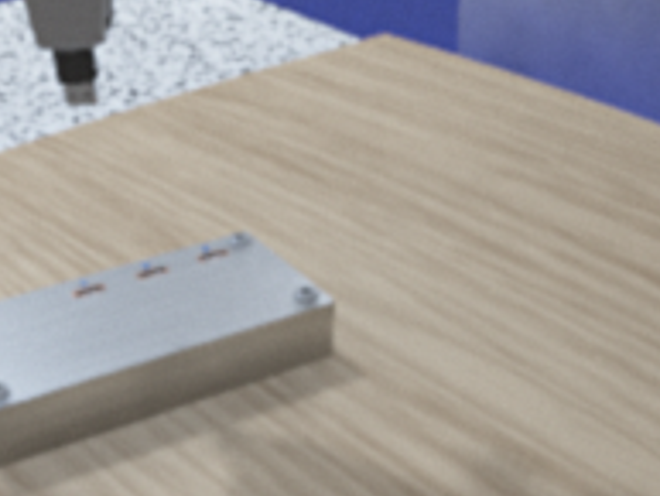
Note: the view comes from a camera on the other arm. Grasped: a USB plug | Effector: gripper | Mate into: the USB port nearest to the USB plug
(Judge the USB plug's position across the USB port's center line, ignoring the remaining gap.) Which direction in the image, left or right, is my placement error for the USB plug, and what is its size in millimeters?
Right, 3.6 mm
